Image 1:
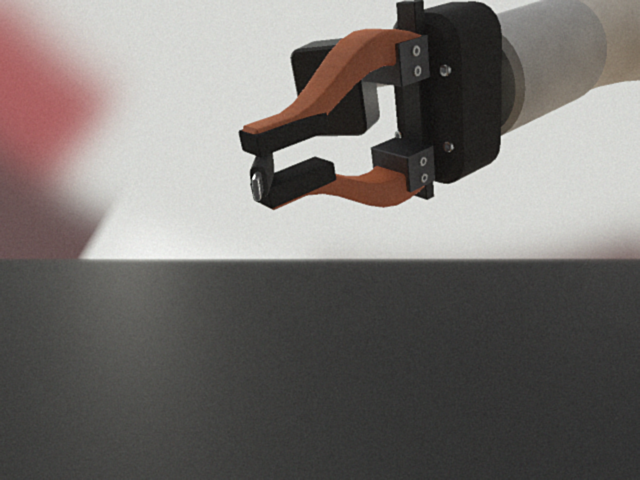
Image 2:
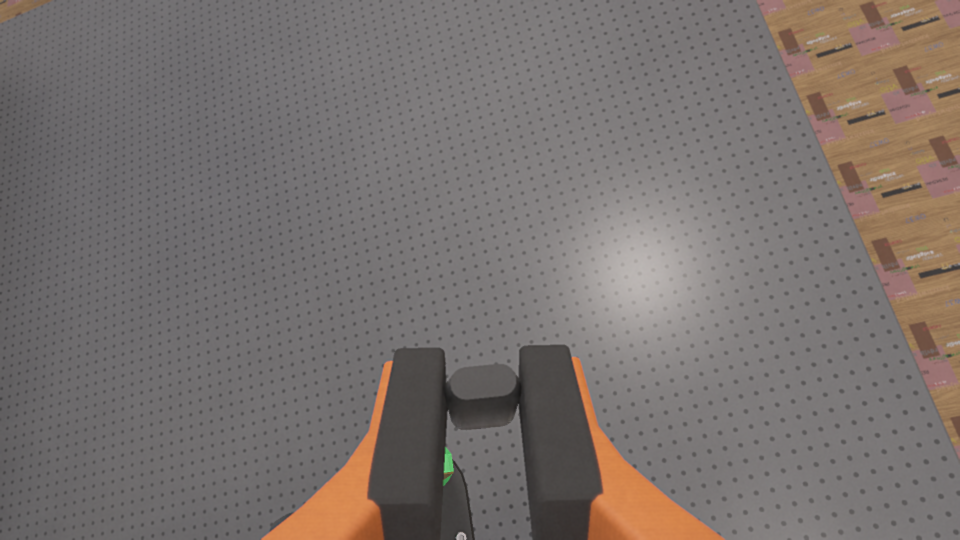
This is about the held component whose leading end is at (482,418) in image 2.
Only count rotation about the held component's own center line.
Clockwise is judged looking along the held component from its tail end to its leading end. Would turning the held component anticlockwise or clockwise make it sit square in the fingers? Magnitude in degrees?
4.7 degrees clockwise
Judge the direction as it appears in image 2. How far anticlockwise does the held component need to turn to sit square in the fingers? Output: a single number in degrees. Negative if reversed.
-4.7
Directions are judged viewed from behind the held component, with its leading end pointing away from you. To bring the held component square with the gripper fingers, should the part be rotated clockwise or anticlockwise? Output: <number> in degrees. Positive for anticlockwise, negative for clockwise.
-4.7
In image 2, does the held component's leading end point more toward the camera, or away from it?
Away
